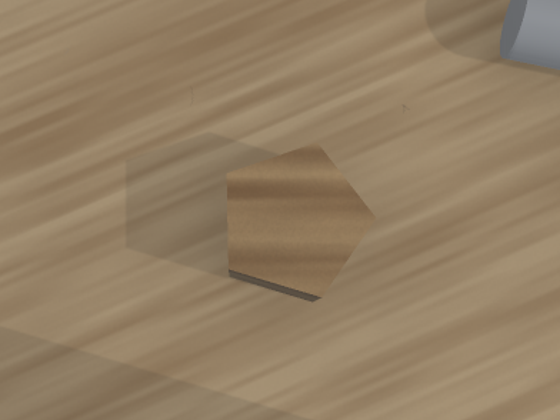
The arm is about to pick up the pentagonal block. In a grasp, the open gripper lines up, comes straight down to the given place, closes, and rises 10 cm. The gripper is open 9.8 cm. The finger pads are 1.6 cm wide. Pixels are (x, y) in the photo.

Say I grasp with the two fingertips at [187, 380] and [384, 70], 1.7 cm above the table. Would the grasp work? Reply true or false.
true
